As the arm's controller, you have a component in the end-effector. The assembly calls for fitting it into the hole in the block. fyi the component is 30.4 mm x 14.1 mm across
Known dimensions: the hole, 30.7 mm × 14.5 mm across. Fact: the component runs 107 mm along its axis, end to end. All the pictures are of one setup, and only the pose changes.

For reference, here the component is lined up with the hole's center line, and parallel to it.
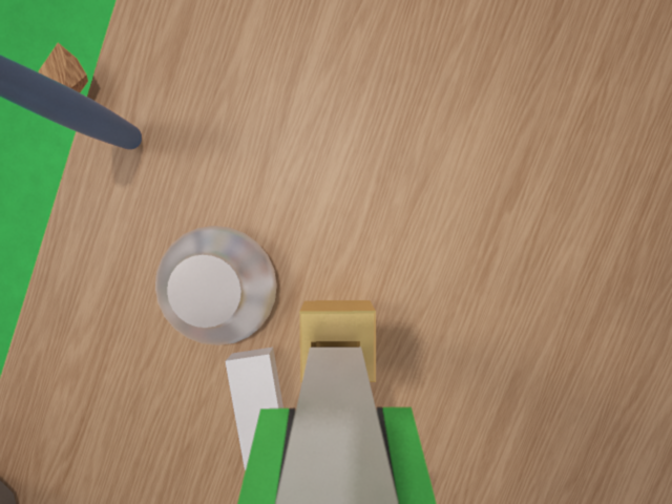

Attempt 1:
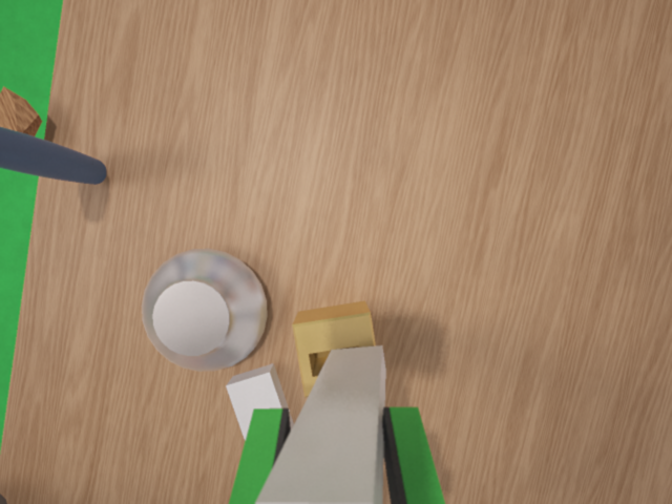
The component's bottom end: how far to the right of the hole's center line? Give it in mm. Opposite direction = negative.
13.5

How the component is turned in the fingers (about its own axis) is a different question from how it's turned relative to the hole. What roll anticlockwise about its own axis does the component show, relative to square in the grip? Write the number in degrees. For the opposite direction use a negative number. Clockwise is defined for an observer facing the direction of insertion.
8

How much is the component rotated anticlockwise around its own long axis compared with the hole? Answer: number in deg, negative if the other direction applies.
-1

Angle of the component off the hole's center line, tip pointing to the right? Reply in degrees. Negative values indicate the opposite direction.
10
